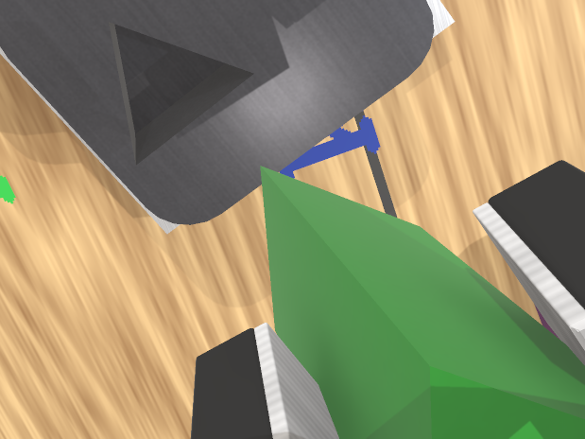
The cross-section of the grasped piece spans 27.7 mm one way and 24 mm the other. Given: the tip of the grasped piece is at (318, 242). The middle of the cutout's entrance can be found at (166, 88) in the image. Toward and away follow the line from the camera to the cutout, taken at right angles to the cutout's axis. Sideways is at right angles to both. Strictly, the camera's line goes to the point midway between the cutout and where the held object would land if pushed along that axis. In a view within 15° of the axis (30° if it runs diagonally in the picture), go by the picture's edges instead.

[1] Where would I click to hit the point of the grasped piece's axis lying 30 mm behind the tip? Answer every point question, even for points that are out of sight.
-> (421, 367)
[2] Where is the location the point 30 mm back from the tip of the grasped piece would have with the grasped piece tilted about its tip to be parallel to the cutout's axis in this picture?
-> (396, 386)
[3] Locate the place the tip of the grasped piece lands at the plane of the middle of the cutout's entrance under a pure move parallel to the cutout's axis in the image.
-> (261, 135)
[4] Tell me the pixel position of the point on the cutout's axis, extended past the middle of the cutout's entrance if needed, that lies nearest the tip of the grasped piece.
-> (182, 177)
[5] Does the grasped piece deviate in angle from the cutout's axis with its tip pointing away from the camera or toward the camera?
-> Away
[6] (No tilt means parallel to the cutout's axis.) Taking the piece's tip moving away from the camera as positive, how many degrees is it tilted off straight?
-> 2°
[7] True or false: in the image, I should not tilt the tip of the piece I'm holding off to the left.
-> True
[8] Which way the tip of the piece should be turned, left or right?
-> It should be turned to the right.
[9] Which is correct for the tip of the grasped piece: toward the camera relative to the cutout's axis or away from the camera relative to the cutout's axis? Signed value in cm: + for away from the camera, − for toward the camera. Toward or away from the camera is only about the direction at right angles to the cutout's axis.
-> +1.80
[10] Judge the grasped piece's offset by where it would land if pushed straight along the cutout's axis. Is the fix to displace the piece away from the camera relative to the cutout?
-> No
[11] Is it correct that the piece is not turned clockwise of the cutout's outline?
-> No
